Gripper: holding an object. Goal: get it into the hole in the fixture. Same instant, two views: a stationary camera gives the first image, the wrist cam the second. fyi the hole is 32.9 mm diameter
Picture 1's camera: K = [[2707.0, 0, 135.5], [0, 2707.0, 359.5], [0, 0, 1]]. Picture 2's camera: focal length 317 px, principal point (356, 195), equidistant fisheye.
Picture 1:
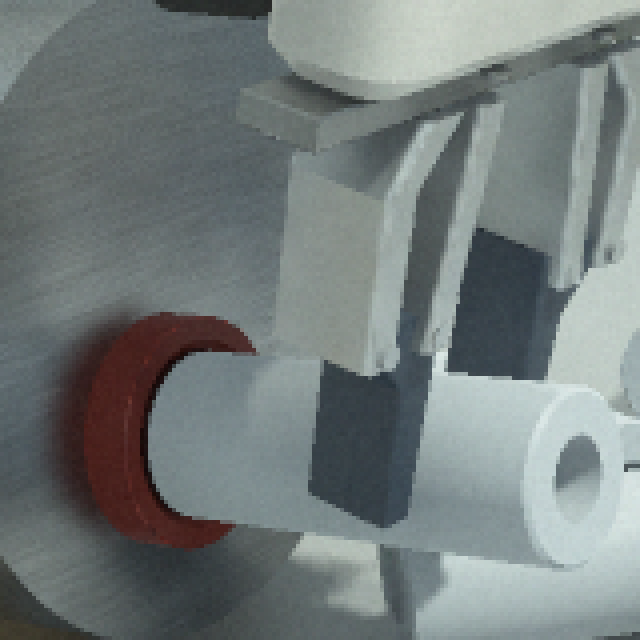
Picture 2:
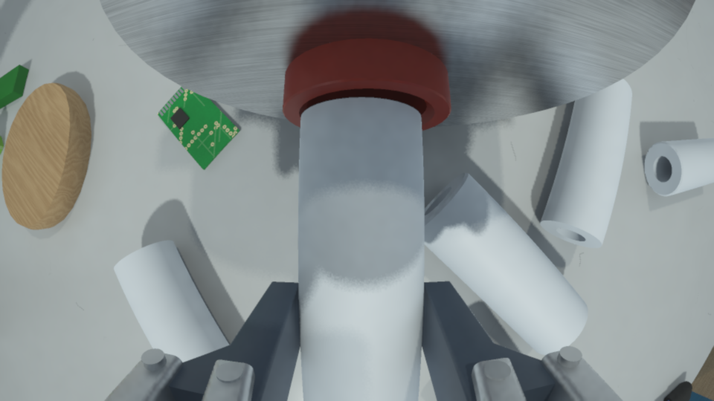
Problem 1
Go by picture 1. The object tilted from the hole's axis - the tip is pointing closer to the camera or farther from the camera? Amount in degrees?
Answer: 0°

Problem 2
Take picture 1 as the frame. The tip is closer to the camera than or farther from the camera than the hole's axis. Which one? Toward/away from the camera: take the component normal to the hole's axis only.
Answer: Closer

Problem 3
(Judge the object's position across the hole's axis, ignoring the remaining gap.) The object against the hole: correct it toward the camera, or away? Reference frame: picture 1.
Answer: away

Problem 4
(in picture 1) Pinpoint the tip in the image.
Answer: (202, 434)

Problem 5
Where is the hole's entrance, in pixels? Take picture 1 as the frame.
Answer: (201, 433)

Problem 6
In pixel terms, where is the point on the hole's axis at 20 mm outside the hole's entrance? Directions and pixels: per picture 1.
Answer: (282, 442)

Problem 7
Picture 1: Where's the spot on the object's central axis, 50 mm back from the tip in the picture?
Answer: (413, 459)

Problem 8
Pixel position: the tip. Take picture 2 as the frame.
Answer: (361, 120)

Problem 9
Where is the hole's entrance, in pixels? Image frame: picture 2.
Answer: (366, 115)

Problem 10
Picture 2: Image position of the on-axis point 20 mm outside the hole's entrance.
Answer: (367, 188)

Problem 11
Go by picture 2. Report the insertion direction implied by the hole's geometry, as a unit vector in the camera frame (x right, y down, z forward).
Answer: [0.00, -1.00, 0.09]

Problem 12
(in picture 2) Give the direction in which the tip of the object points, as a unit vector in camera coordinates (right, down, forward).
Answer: [0.00, -1.00, 0.09]

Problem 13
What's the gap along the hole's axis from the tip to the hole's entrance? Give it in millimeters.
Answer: 1 mm

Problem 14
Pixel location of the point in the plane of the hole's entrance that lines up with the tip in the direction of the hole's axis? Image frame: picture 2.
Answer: (361, 115)

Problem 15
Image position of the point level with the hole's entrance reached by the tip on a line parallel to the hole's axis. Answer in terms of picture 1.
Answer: (196, 433)
